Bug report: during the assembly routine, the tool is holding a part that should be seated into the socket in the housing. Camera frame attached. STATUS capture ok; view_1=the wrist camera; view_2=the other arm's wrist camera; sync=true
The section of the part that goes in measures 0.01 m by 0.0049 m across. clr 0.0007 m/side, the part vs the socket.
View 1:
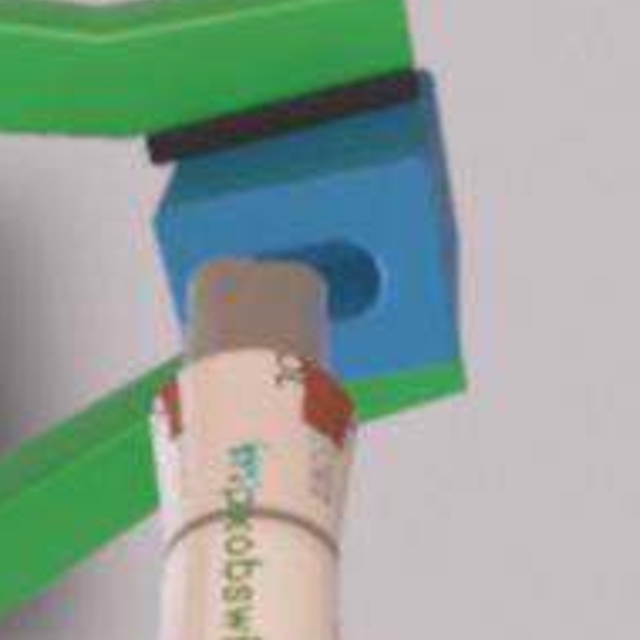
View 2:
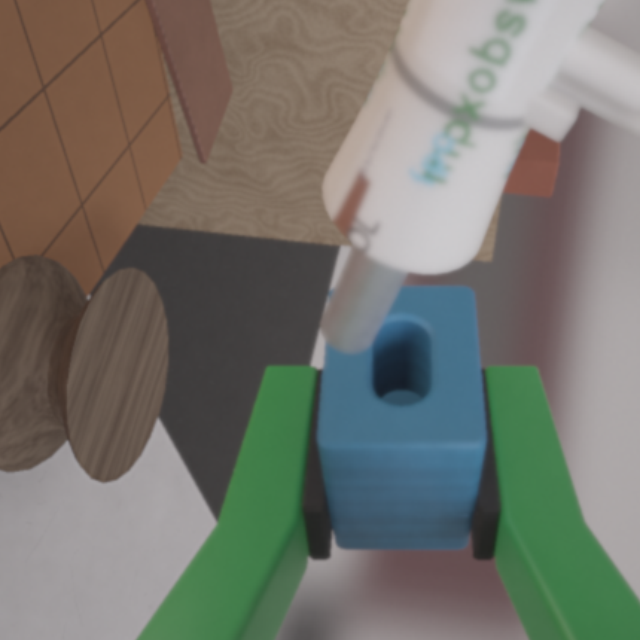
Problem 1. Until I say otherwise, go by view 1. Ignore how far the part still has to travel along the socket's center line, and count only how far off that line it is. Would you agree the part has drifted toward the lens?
Yes

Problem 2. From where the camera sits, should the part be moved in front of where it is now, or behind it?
behind

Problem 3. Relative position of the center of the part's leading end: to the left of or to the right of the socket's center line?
left

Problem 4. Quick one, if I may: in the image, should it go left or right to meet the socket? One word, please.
right

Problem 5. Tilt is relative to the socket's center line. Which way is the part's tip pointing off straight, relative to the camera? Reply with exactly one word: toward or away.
toward

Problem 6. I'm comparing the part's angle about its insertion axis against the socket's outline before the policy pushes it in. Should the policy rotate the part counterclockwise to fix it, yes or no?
Yes.

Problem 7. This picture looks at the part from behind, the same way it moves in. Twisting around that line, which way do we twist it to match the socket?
Counterclockwise.
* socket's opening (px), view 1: [307, 289]
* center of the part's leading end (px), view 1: [258, 286]
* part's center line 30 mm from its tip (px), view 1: [250, 617]
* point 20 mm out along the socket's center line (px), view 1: [286, 403]
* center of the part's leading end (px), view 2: [355, 315]
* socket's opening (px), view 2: [401, 358]
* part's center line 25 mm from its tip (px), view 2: [462, 84]
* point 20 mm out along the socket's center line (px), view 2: [401, 208]
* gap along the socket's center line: 9 mm
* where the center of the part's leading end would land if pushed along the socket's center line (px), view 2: [359, 374]
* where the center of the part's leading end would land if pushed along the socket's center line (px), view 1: [269, 240]

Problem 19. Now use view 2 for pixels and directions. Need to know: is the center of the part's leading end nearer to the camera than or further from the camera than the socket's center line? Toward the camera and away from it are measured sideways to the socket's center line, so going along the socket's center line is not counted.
nearer

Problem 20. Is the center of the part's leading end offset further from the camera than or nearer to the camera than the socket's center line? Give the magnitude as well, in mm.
nearer, 2 mm
